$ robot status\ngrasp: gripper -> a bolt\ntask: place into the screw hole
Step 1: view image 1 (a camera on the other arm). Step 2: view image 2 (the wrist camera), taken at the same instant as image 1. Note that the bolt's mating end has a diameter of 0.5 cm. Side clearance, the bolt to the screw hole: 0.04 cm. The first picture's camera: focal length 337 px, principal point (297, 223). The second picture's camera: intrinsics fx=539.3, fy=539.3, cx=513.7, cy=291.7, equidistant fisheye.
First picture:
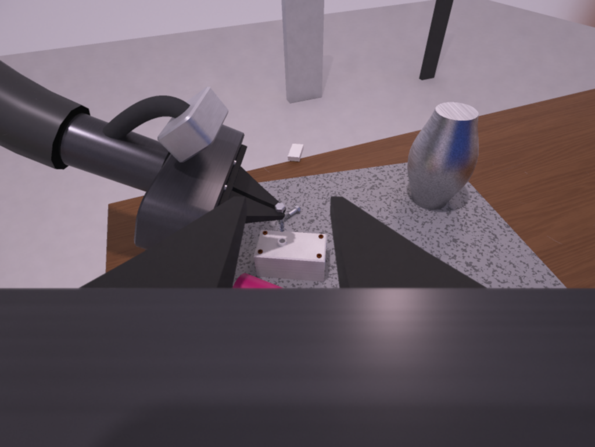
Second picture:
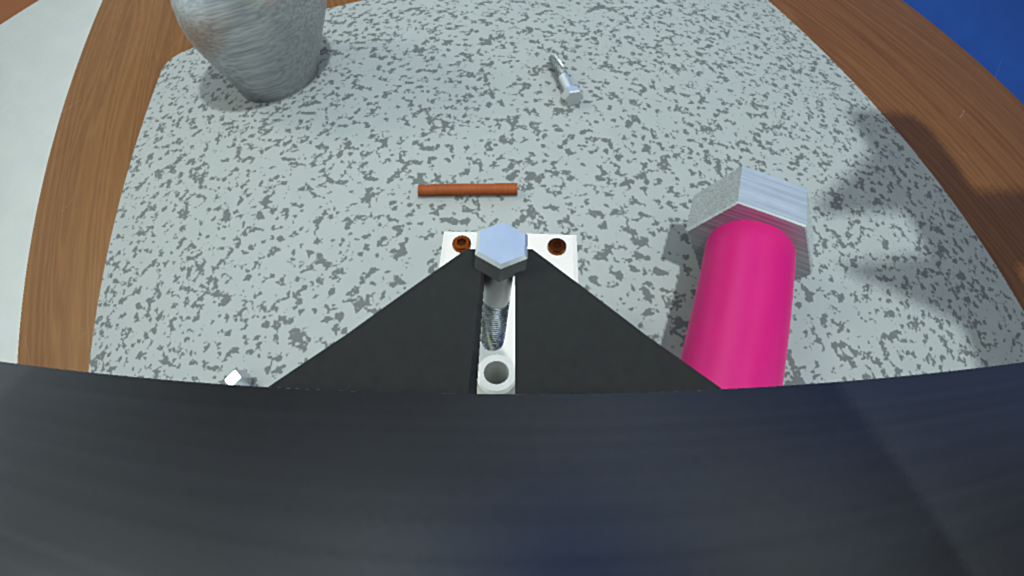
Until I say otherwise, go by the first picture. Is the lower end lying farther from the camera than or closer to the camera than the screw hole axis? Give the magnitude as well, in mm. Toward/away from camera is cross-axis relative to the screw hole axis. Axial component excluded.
farther, 0.3 mm
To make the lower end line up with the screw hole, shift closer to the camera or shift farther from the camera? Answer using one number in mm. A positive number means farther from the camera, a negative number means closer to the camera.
-0.3
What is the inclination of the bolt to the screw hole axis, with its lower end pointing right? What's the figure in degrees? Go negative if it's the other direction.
+0.6
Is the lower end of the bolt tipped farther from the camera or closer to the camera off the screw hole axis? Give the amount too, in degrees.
farther, 4.6 deg
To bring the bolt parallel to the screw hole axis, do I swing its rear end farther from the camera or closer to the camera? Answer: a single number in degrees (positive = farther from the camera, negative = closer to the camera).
+4.6
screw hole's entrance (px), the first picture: (282, 240)
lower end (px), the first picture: (282, 230)
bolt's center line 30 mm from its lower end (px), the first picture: (280, 207)
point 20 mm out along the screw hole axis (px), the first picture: (280, 226)
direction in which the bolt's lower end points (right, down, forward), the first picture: [0.03, 0.66, 0.75]
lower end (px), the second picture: (492, 340)
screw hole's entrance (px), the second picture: (496, 372)
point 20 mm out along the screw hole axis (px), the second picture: (493, 331)
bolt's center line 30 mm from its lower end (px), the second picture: (501, 252)
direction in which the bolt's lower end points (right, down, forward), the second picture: [-0.08, 0.53, 0.85]
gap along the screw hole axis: 14.4 mm
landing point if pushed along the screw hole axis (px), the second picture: (494, 369)
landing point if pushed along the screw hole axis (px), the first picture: (283, 240)
